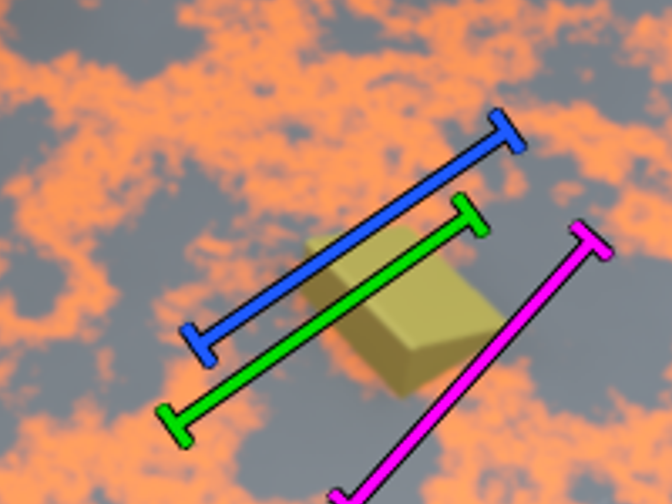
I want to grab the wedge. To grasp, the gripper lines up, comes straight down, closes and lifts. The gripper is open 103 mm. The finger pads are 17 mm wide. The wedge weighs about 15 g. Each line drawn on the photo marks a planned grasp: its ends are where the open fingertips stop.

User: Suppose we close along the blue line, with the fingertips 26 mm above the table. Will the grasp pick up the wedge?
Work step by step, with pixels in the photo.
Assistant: Open fingertips: [198, 345] and [507, 131]
Way in: clear.
Between the pads: nothing. They close 6 mm short of it.
Answer: No
